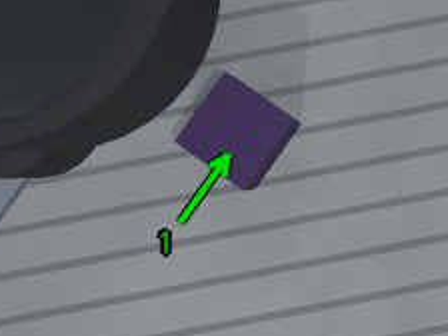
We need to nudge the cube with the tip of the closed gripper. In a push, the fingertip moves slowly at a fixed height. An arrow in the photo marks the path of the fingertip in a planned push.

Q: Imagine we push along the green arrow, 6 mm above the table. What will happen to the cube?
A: It slides along with almost no turn.
